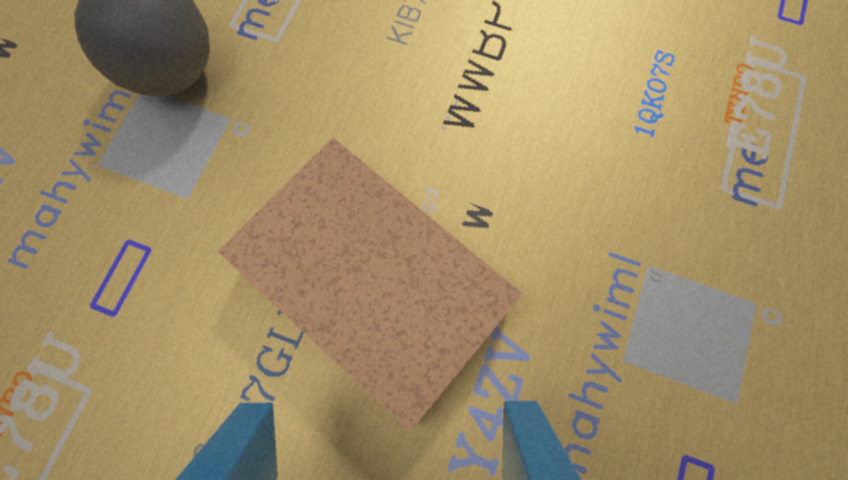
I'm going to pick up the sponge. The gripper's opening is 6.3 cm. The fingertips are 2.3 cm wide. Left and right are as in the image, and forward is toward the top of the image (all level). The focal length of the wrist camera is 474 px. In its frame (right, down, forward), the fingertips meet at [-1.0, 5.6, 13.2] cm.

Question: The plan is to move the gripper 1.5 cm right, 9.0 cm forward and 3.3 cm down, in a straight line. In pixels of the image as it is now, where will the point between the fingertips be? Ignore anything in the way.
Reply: [436, 183]

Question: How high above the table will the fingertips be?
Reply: 1.8 cm

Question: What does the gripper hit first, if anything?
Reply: The sponge

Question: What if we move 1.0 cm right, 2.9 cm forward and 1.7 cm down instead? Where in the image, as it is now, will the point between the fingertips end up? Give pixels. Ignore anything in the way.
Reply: [423, 337]

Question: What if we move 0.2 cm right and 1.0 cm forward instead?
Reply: [396, 403]

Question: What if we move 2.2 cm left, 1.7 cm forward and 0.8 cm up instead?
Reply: [308, 377]
